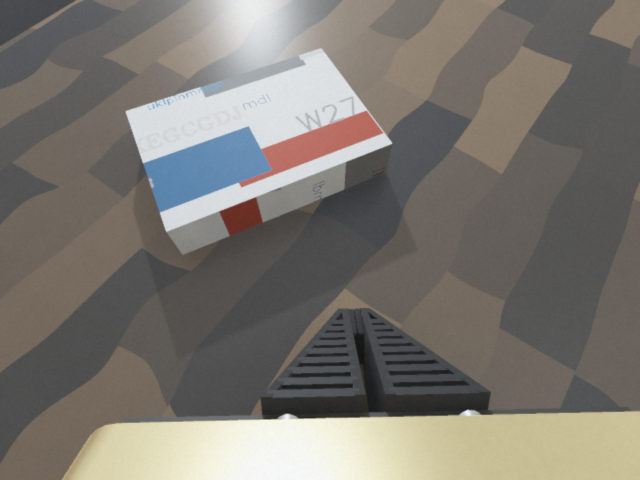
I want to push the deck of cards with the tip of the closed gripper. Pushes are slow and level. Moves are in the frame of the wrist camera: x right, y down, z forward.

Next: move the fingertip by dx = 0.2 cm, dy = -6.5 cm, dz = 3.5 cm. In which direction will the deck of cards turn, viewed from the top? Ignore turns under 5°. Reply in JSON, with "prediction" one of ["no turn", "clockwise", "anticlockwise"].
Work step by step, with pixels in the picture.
The push goes from [353, 322] to [351, 149].
In the picture, it goes mostly up.
The center of mass is at [258, 142]. Projected to the push's height, it's at [259, 149].
The push's line passes right of the center of mass.
Pushing up, right of the center of mass, turns it counterclockwise.
Answer: {"prediction": "anticlockwise"}

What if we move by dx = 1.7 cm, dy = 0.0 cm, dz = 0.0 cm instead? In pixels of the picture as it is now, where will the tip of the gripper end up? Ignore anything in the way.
[405, 322]

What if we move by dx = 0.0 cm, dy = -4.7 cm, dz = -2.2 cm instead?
[360, 167]
